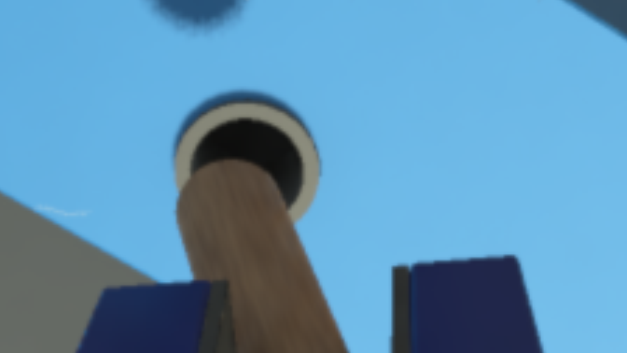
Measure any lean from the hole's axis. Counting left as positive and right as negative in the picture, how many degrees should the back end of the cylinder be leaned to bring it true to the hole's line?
9°

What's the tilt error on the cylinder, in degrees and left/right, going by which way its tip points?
9° left

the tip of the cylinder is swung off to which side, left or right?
left

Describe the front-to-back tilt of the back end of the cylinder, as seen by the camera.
Leaning toward the camera

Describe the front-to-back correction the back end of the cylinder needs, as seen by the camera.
Leaning away from the camera

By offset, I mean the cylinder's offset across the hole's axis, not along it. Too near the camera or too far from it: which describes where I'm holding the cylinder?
Too near the camera.

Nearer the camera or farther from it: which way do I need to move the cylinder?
Farther from it.

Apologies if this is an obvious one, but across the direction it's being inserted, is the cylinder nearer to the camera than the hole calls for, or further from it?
nearer

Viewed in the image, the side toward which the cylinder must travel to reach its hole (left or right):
Right

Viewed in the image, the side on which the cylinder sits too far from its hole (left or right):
Left
